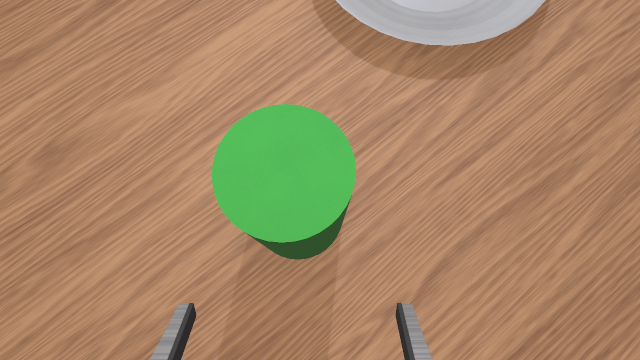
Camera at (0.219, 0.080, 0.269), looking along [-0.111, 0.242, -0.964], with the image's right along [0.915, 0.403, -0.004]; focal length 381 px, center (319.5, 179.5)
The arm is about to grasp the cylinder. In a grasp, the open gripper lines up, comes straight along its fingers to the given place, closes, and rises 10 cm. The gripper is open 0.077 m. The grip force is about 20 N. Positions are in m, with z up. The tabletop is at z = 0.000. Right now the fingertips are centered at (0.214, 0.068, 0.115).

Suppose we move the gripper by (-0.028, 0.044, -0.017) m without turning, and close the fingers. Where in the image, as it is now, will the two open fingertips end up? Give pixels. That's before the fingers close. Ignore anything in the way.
(199, 189) and (366, 189)

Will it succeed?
Yes.

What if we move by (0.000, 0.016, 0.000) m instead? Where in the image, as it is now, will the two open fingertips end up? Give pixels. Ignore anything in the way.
(215, 269) and (410, 268)

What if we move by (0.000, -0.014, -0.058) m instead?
(217, 328) and (365, 328)
